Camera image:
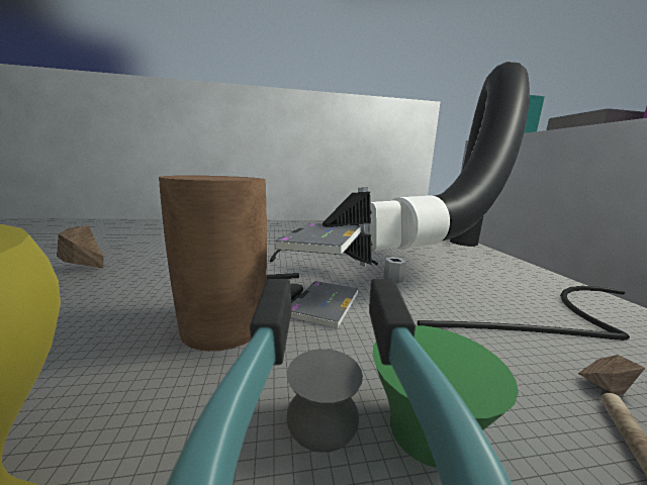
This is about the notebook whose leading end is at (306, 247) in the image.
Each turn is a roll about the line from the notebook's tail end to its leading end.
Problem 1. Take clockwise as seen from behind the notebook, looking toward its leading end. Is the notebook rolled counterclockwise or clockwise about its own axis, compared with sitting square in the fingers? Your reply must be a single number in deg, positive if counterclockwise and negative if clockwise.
4
